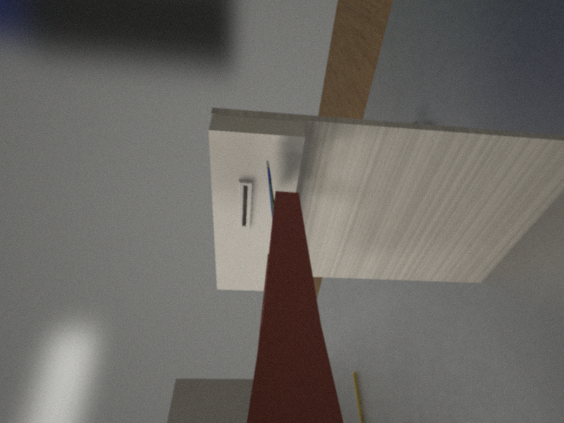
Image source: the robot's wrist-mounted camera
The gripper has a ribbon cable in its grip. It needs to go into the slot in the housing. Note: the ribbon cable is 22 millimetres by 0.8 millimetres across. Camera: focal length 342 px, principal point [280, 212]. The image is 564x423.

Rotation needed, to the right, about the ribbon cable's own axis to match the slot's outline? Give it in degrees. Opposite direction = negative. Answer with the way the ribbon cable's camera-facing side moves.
8
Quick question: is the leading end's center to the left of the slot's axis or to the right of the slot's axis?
right
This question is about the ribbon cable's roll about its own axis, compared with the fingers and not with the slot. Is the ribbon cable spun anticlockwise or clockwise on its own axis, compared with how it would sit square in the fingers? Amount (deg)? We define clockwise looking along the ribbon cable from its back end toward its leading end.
8 degrees anticlockwise
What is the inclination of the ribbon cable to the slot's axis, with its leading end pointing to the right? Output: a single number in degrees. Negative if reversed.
-5
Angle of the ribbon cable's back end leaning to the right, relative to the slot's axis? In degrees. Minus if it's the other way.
5
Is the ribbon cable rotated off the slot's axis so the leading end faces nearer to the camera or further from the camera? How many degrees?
1 degree further
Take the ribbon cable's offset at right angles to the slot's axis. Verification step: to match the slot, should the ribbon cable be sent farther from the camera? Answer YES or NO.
YES
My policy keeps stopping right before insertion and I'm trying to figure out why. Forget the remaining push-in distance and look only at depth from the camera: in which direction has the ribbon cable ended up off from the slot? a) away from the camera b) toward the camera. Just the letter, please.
b
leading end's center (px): [269, 184]
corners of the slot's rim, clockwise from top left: [243, 185], [247, 186], [246, 226], [242, 225]
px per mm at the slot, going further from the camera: 1.7
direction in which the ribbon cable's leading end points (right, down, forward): [-0.12, -0.69, 0.71]
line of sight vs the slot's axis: 44 degrees
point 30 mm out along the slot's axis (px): [240, 266]
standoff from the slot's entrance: 4.0 mm
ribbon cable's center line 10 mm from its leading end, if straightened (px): [269, 202]
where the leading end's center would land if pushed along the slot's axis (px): [269, 177]
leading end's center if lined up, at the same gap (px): [244, 213]
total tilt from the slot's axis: 5 degrees
